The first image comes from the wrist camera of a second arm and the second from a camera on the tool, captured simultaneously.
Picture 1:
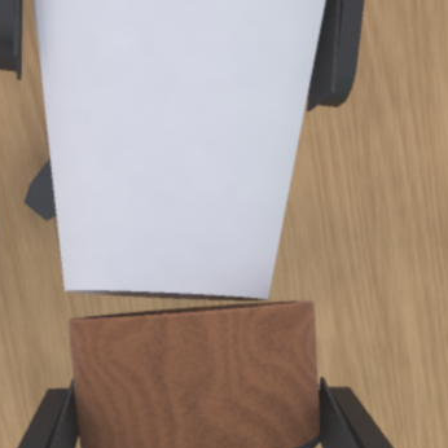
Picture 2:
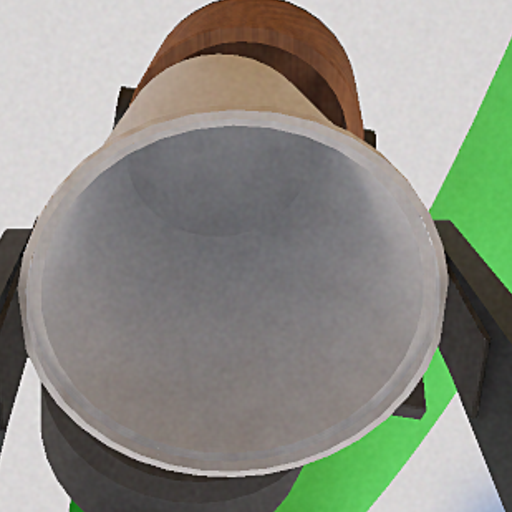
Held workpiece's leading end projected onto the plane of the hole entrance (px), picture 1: (167, 311)

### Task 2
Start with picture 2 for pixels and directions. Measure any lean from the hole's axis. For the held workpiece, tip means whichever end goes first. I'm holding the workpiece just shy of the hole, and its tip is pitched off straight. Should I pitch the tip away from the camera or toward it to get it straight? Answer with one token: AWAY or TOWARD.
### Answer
TOWARD
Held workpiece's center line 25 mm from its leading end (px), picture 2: (224, 210)
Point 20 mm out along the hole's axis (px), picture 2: (234, 189)
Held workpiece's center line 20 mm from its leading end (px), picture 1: (171, 181)
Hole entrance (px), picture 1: (190, 309)
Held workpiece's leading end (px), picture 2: (218, 151)

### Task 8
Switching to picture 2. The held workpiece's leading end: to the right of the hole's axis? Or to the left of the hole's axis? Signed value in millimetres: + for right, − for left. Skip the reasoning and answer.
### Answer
-4.1

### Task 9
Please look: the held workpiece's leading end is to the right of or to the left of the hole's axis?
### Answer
Left
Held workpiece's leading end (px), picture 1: (166, 295)
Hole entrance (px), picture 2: (242, 144)
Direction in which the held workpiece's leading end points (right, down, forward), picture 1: [-0.04, 0.99, 0.11]

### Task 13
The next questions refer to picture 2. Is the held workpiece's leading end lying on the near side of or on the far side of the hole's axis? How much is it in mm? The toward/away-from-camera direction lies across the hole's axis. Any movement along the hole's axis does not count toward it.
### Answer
Far side, 1.1 mm

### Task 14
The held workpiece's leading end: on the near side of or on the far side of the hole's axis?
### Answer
Far side
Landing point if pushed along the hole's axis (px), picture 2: (220, 146)

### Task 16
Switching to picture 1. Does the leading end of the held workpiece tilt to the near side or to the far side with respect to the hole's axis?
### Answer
Near side

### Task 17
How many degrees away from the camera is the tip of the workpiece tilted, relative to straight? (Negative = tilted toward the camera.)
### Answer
-2°
